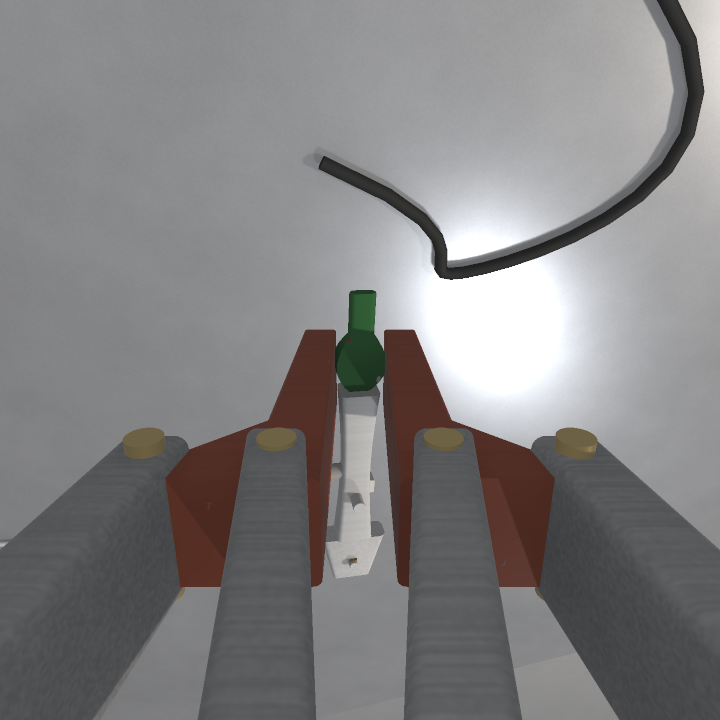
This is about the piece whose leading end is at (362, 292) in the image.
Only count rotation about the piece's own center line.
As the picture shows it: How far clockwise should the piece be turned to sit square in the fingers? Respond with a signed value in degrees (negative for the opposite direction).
12
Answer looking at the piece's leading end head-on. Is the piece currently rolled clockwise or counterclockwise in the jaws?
counterclockwise
